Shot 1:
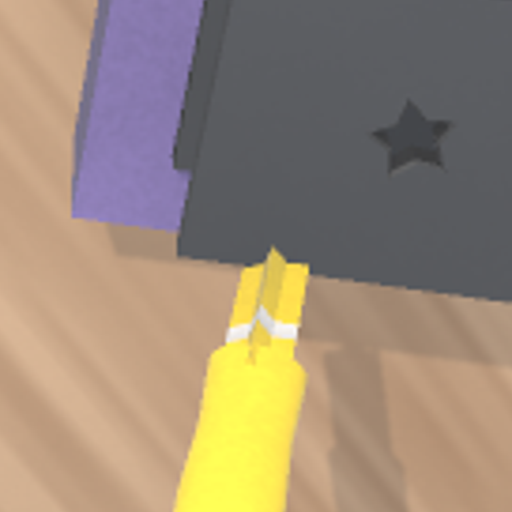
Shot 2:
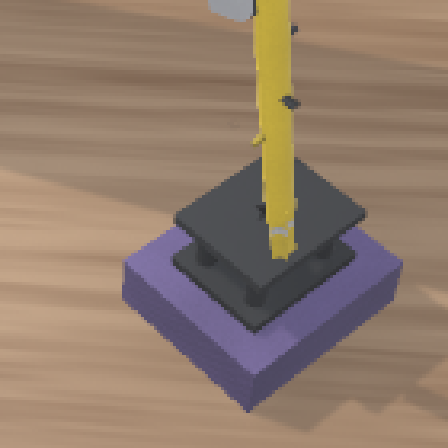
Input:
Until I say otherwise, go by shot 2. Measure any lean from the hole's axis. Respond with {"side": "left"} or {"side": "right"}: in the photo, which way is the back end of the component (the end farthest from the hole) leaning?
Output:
{"side": "left"}
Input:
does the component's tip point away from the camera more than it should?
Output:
yes
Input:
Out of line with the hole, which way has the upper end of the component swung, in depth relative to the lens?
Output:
Toward the lens
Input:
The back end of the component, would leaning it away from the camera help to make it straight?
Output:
Yes
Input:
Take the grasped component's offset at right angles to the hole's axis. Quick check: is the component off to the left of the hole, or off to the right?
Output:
It's off to the right.
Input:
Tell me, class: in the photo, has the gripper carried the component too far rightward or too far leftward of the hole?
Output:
It has carried it too far rightward.
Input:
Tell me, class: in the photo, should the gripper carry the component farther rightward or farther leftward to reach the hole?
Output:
It should carry it farther leftward.
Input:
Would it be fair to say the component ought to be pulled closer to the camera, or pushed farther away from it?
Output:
pushed
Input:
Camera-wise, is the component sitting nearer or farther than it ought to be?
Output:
nearer
